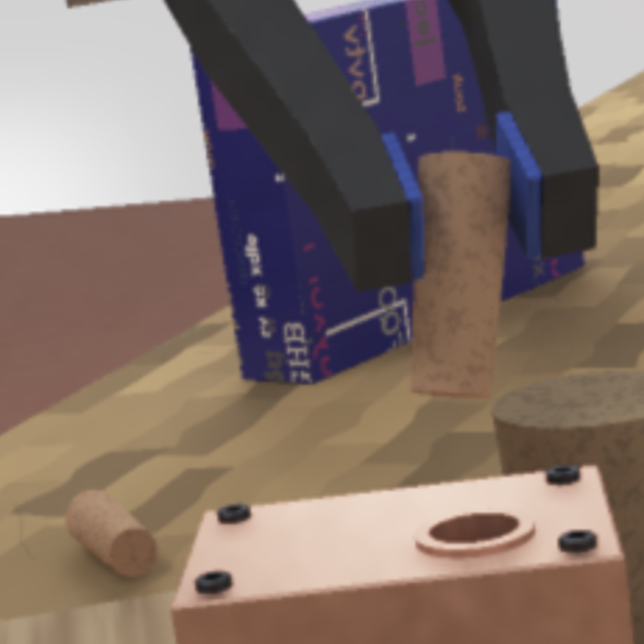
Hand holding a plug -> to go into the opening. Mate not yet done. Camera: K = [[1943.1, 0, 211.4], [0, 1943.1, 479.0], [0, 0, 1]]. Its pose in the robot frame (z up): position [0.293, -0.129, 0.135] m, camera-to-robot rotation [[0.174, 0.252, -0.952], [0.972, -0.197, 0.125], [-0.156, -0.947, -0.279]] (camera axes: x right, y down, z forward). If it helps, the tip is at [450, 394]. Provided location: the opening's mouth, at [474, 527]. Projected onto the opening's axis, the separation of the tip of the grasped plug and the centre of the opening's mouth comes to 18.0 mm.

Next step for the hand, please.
Swing the plug's top 11° to the left and 18° nearer to the camera, pivoting on its tip. Shift the plug 0.9 mm to the right and 4.7 mm nearer to the camera. Then guide it straight in.
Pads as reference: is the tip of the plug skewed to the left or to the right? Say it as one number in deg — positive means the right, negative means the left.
-14
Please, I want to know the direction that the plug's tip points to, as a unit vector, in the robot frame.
[0.24, -0.26, -0.94]
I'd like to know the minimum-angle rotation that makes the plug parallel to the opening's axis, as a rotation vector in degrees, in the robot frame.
[15, 14, 0]
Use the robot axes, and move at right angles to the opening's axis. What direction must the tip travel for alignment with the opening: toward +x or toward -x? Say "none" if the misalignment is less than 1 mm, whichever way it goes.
+x
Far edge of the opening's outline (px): [472, 513]
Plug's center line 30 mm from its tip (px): [464, 176]
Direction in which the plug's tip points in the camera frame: [-0.06, 1.00, 0.00]
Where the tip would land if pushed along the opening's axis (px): [466, 517]
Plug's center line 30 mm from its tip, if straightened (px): [422, 178]
